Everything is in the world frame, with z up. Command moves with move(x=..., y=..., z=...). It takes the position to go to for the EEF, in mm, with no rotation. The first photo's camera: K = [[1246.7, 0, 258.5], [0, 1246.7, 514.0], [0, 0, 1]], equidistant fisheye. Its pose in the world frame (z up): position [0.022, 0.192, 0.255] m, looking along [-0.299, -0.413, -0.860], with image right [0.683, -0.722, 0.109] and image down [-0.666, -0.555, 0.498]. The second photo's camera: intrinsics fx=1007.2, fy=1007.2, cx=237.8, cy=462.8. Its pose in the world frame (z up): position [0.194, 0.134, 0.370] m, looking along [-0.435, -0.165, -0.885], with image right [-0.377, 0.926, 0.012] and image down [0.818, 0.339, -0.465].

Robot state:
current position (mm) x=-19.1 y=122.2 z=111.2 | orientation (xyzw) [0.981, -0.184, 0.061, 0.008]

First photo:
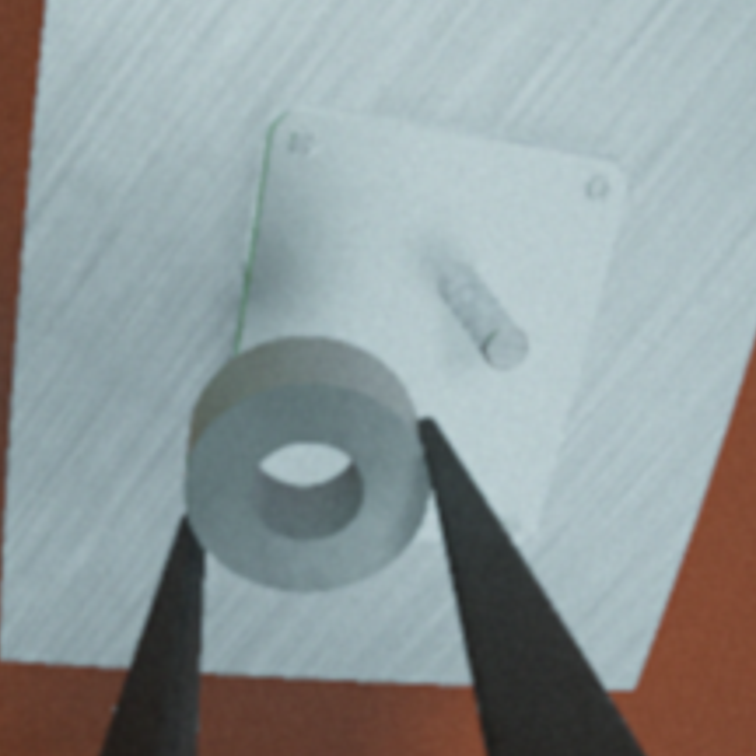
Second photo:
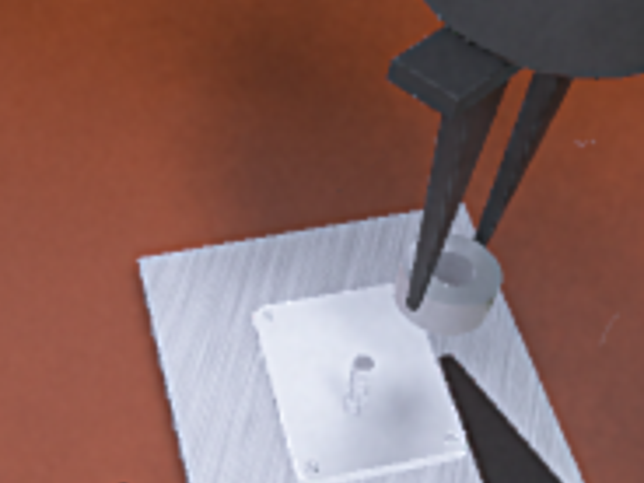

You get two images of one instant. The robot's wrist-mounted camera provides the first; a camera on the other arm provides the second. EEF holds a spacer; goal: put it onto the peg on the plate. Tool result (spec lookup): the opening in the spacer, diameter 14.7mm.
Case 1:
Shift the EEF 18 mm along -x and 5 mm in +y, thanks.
move(x=-37.1, y=127.2, z=111.2)
